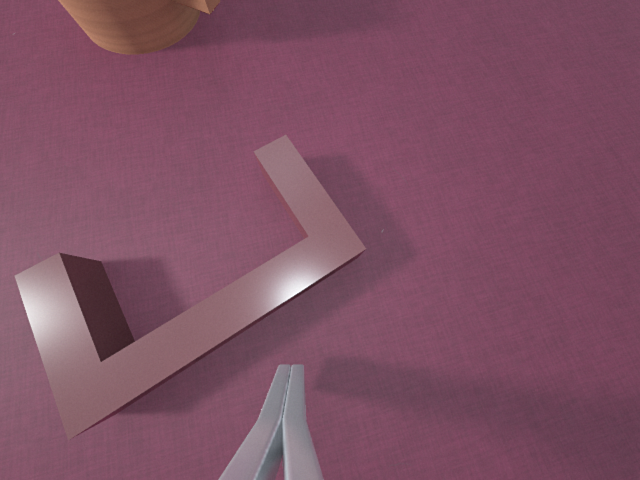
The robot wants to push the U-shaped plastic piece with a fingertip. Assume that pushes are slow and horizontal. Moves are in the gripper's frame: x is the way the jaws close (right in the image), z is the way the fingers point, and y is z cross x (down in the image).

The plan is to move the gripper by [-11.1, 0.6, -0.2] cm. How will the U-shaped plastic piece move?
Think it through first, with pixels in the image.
The push goes from [291, 381] to [12, 400].
In the image, it goes mostly left.
The center of mass is at [215, 284].
The push's line passes below the center of mass.
Pushing left, below the center of mass, turns it clockwise.
Answer: It slides, and turns clockwise by about 10° (seen from above).

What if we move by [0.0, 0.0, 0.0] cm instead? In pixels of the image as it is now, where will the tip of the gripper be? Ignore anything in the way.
[291, 381]

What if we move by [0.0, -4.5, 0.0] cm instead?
[290, 273]
